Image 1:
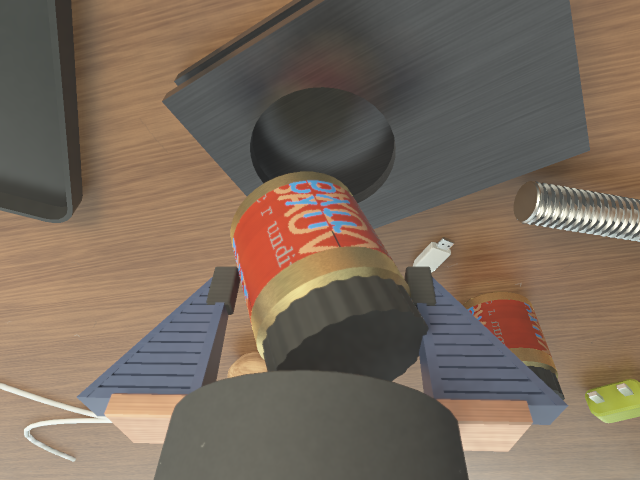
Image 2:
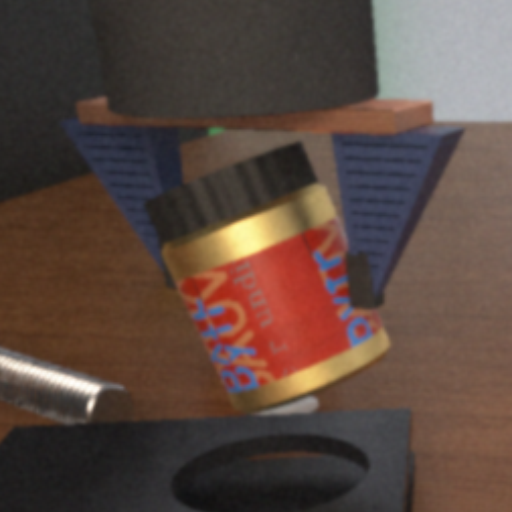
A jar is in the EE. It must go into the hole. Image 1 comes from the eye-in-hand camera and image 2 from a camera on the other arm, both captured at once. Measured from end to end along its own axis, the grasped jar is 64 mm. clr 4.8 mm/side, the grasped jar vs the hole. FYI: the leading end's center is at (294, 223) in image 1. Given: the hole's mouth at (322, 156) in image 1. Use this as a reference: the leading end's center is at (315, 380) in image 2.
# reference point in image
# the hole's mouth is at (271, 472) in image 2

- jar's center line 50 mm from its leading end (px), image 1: (337, 325)
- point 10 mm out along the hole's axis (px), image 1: (321, 171)
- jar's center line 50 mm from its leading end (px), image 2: (243, 219)
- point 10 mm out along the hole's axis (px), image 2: (267, 442)
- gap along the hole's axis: 26.4 mm
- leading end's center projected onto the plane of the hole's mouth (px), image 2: (324, 461)
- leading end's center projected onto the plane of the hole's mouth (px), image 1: (298, 181)
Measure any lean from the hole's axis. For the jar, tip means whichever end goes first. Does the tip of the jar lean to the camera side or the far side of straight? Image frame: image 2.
It leans to the camera side, by 11°.
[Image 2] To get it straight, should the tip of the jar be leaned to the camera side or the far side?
Lean it 11° to the far side.
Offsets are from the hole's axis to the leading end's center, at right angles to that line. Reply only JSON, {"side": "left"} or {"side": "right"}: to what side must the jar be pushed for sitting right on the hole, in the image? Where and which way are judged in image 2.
{"side": "left"}
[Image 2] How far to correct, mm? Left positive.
16.2 mm
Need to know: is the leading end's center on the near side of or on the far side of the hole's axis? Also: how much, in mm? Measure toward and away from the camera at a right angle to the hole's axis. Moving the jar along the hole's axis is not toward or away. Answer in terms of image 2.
far side, 3.5 mm
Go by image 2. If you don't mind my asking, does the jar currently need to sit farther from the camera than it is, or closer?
closer
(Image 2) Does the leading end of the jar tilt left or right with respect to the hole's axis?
right
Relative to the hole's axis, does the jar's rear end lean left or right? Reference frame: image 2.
left
